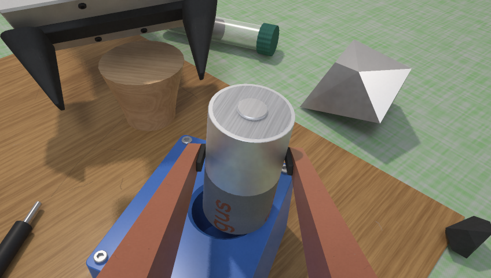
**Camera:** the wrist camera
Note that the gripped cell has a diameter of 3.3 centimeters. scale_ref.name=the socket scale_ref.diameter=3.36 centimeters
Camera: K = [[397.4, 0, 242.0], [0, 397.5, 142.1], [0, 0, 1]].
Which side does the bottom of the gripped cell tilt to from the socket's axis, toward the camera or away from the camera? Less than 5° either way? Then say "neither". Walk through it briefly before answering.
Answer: If it were straight, the gripped cell would be seen about 38° from end-on
It's seen about 36° from end-on
Its back end leans 38 - 36 = 2° toward the camera, so its bottom points away from the camera
Answer: neither

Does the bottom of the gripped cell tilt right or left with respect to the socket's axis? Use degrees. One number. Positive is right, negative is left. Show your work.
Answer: Bottom at [236, 205]
50 mm back along its center line: [248, 131]
If it were straight, that would be at [238, 126]
The difference has a component of 10.2 px right
At about 2.52 px/mm, that's 10.2 / 2.52 = 4.0 mm
Its back end leans asin(4.0 / 50) = 5° that way, so its bottom points left
Answer: -5

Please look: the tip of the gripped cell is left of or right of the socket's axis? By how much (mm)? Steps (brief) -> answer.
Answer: Bottom at [236, 205], socket at [225, 206]
Gap along the axis ≈ 2.8 mm
Pushed straight in, it lands at [236, 208]
Its miss has a component of 10.9 px right
Scale that way ≈ 2.04 px/mm
Offset = 10.9 / 2.04 = 5.3 mm
Answer: right, 5.3 mm

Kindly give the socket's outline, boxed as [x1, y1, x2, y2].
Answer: [191, 181, 259, 236]

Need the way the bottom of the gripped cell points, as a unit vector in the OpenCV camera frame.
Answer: [-0.11, 0.69, 0.71]
